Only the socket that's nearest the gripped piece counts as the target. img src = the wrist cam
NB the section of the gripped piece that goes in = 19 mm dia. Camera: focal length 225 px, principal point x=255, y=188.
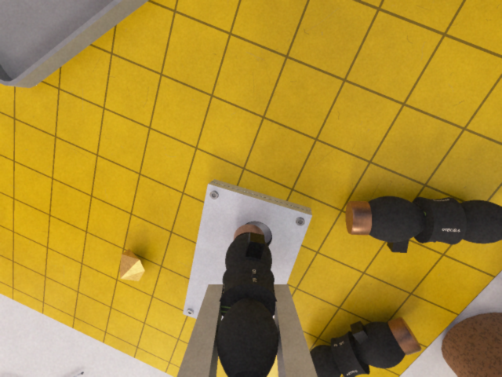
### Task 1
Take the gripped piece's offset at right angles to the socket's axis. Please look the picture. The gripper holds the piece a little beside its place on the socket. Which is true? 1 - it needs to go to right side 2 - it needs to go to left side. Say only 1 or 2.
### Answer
1
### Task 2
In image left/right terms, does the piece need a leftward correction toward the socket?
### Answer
No
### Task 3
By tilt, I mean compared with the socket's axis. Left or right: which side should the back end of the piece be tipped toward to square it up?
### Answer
Left
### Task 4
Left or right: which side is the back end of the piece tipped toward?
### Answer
Right
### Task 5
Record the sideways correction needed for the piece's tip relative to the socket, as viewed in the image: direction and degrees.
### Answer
Right, 12°
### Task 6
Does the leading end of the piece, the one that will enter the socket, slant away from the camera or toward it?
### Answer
toward
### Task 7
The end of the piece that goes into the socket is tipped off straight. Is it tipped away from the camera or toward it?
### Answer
toward
